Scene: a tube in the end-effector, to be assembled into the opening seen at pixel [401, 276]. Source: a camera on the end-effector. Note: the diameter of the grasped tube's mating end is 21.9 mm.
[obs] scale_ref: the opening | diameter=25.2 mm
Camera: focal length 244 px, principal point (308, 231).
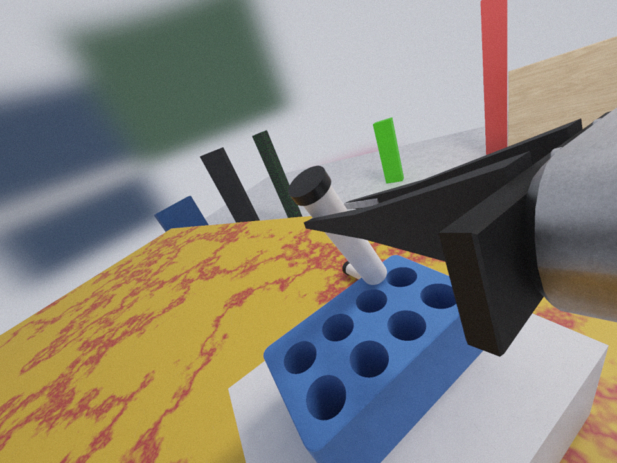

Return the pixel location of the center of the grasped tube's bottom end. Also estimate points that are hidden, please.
(374, 274)
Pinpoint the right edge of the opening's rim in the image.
(416, 273)
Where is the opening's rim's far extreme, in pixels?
(398, 267)
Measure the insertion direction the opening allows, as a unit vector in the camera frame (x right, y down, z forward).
[0.34, 0.84, 0.42]
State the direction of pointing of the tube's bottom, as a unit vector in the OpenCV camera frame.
[0.53, 0.59, 0.61]
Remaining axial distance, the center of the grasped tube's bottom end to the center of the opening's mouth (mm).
3.6 mm
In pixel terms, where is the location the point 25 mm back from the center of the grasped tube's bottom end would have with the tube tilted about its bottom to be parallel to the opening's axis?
(368, 251)
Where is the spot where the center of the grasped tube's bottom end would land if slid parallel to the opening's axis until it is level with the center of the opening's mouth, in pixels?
(375, 277)
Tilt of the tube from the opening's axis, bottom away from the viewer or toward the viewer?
Away
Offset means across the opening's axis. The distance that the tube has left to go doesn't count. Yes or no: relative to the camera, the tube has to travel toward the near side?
Yes
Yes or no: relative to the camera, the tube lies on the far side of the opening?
Yes
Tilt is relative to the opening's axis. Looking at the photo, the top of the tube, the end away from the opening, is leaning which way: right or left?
left
